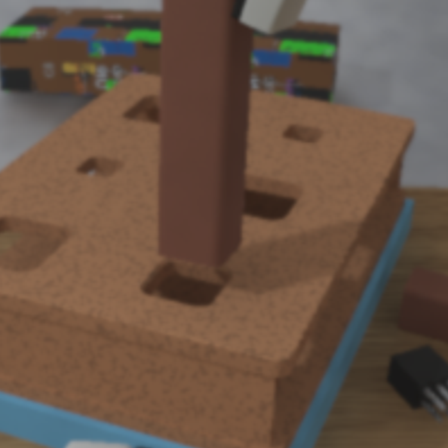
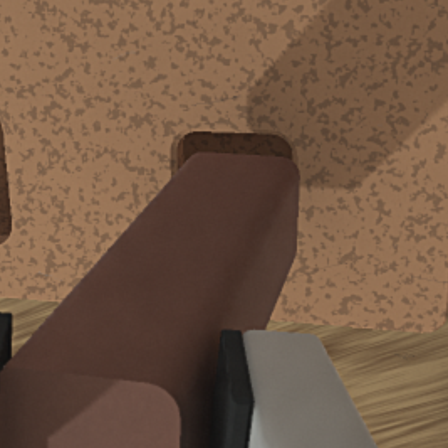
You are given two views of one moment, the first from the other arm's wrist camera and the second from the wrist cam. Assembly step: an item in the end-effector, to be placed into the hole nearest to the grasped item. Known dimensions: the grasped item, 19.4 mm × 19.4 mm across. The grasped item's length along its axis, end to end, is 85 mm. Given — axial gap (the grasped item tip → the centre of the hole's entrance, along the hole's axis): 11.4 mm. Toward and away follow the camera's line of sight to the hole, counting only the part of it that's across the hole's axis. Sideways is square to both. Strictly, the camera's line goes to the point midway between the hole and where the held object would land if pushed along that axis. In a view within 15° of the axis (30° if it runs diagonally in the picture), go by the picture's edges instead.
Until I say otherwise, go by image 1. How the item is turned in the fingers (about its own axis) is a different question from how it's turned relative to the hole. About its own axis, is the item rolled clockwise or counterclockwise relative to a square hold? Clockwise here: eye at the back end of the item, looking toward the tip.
counterclockwise
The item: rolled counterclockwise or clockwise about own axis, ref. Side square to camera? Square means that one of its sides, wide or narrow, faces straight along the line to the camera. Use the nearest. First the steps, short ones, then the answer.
Across its tip, its midline runs from (168, 240) to (232, 254)
Square to the camera, that would run from (165, 246) to (234, 248)
So it's rolled about 22° clockwise
=> clockwise
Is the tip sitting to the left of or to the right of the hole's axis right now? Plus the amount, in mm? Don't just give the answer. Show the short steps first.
Tip at (200, 247), hole at (187, 280)
Gap along the axis ≈ 11.4 mm
Pushed straight in, it lands at (199, 281)
Its miss has a component of 12.3 px right
Scale that way ≈ 3.48 px/mm
Offset = 12.3 / 3.48 = 3.5 mm
=> right, 3.5 mm
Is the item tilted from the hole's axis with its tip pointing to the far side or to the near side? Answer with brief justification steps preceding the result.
If it were straight, the item would be seen about 59° from end-on
It's seen about 63° from end-on
Its back end leans 63 - 59 = 4° to the far side, so its tip points to the near side
=> near side
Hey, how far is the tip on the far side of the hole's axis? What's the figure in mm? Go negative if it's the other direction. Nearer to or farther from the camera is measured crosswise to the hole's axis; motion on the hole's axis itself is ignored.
-0.6
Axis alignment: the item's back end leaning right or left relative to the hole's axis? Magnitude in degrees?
right, 1°
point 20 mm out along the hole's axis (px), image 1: (187, 219)
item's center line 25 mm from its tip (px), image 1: (203, 164)
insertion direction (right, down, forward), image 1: [0.00, 0.76, 0.65]
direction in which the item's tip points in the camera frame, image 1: [-0.02, 0.80, 0.59]
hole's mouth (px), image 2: (233, 190)
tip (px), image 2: (240, 210)
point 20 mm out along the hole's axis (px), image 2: (210, 232)
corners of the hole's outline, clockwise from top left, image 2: (174, 132), (292, 136), (290, 247), (178, 239)
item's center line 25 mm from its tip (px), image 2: (209, 260)
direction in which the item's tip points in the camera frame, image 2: [0.29, -0.34, 0.89]
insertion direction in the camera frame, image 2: [0.29, -0.41, 0.87]
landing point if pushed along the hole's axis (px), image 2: (252, 186)
